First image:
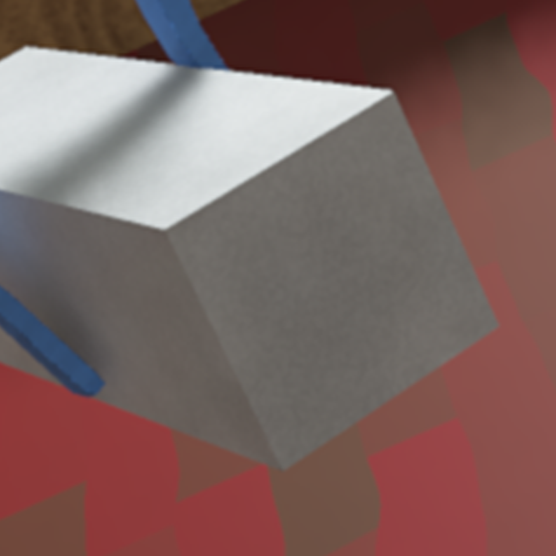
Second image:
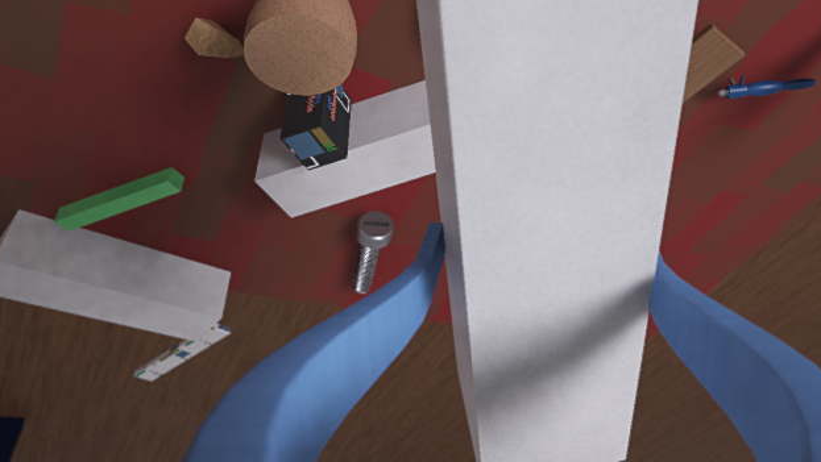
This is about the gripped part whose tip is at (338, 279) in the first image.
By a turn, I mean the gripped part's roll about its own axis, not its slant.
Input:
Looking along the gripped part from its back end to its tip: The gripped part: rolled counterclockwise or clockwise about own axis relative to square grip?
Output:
Counterclockwise
